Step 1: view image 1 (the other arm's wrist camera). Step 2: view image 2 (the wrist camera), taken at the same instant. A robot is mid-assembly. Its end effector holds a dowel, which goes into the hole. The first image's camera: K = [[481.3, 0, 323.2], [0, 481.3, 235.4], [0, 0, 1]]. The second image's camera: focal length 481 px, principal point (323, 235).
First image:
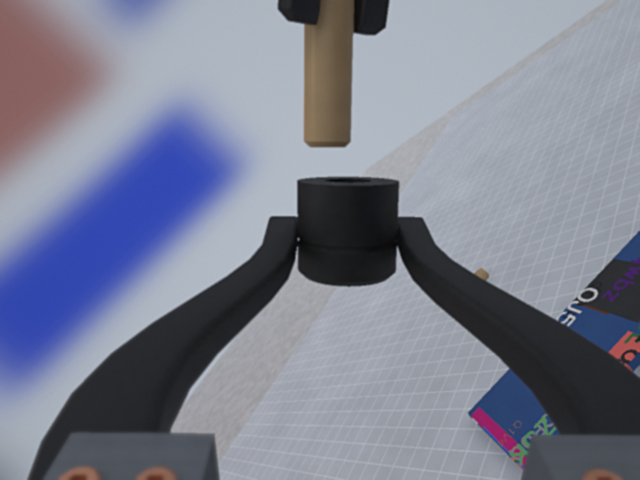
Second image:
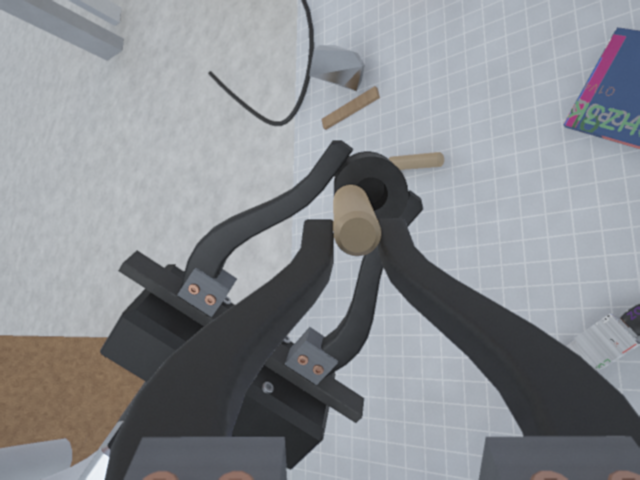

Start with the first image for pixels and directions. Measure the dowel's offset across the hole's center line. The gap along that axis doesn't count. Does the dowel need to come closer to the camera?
No.
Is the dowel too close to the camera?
Yes.
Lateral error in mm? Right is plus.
-5.1 mm
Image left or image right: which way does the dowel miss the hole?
Image left
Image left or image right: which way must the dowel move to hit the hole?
Image right
